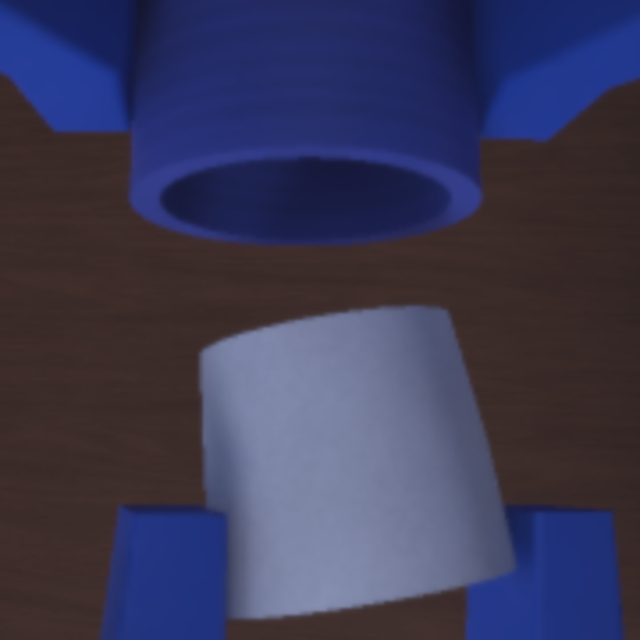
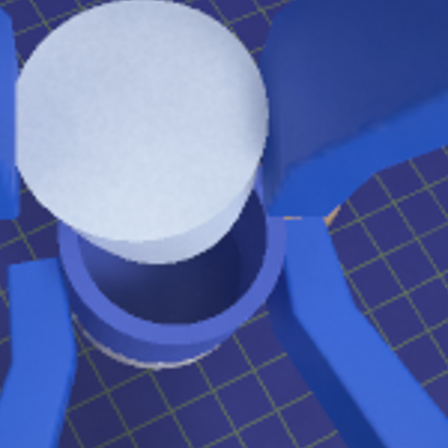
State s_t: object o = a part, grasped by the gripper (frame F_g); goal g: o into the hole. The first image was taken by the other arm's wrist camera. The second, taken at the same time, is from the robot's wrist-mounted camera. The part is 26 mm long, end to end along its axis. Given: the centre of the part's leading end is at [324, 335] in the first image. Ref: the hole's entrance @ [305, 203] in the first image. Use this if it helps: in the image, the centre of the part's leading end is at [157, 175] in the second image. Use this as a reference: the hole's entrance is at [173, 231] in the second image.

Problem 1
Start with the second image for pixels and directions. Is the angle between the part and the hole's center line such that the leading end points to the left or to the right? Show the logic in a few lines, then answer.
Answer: Leading end at [157, 175]
20 mm back along its center line: [142, 130]
If it were straight, that would be at [169, 128]
The difference has a component of 25.5 px to the left
At about 8.44 px/mm, that's 25.5 / 8.44 = 3.0 mm
Its rear end leans asin(3.0 / 20) = 9° that way, so its leading end points to the right
So: right
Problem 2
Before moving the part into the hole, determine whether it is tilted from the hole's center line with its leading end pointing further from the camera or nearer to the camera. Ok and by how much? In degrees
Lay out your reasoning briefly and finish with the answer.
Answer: Leading end at [157, 175]
20 mm back along its center line: [142, 130]
If it were straight, that would be at [169, 128]
The difference has a component of 9.8 px nearer to the camera
At about 7.81 px/mm, that's 9.8 / 7.81 = 1.3 mm
Its rear end leans asin(1.3 / 20) = 4° that way, so its leading end points further from the camera
So: further, 4 degrees
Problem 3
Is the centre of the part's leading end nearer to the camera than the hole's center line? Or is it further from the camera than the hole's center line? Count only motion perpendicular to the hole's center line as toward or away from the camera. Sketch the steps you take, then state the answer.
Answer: The second image: leading end at [157, 175], hole at [173, 231]
The first image: leading end at [324, 335], hole at [305, 203]
Let g be the gap along the axis, d the offset away from the second image's camera, and s the offset to the right in the second image
s ≈ -4.5 mm
In the second image it looks 6.5 mm out along the axis: 0.25 g + 0.97 d + 0.06 s = 6.5
In the first image it looks 13.2 mm out along the axis: 0.96 g + 0.24 d - 0.14 s = 13.2
Solving: g = 12.1 mm, d = 3.9 mm
So: further
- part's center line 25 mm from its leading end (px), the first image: [365, 585]
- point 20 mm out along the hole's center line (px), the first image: [305, 408]
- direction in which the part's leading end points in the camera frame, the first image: [-0.15, -0.98, 0.16]
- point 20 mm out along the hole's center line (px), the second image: [187, 195]
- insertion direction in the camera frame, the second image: [0.00, 0.09, 1.00]
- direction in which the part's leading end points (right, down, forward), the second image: [0.17, 0.07, 0.98]
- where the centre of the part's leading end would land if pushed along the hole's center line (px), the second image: [151, 198]
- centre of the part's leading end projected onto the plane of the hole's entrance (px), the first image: [324, 218]
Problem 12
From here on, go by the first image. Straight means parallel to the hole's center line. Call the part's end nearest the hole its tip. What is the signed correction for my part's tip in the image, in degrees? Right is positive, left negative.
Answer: 9°
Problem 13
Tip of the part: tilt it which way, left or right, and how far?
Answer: 9° to the right
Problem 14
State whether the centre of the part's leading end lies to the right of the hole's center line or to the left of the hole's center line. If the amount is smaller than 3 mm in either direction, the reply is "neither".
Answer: neither
